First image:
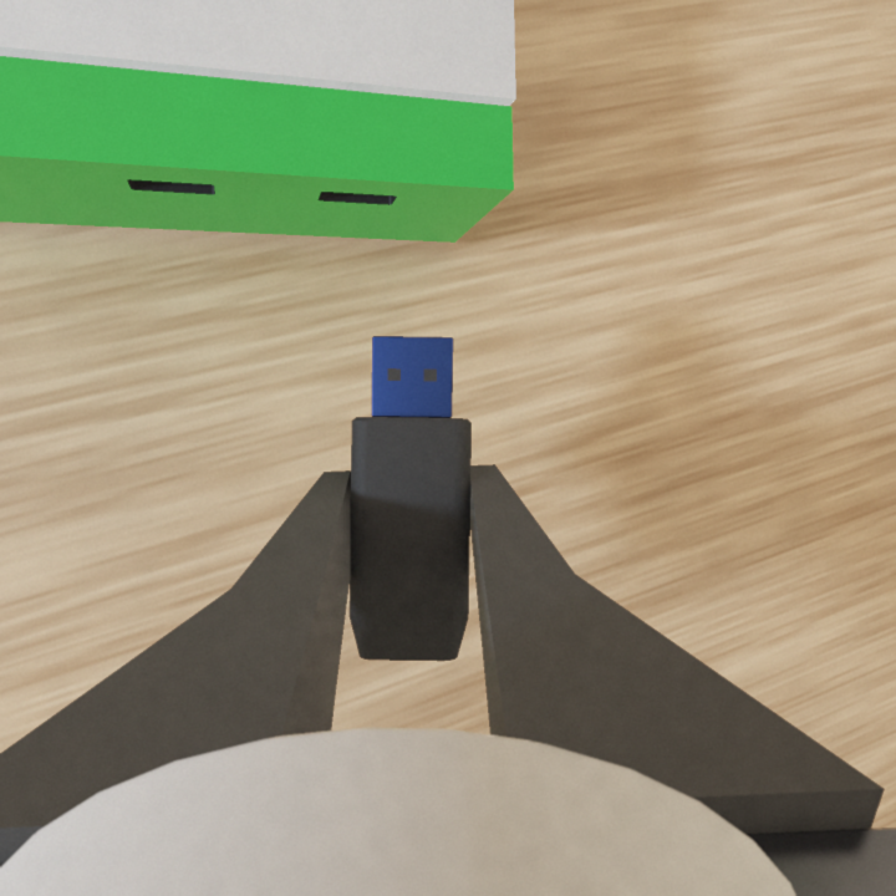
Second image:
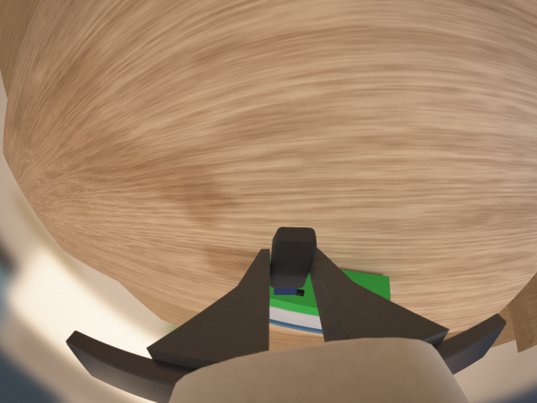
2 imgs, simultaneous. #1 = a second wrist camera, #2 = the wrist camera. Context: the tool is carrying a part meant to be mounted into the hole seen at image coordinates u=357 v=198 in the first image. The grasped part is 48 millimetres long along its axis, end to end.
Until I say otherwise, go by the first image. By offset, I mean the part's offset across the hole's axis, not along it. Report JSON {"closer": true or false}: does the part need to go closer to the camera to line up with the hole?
{"closer": false}

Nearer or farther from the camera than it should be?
nearer

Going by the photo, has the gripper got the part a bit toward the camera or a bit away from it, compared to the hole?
A bit toward the camera, 13.2 mm.

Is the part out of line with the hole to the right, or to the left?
right

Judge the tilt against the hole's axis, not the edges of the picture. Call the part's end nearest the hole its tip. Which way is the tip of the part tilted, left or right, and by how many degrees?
Right, 2.3 degrees

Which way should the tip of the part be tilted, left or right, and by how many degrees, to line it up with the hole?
Left, 2.3 degrees
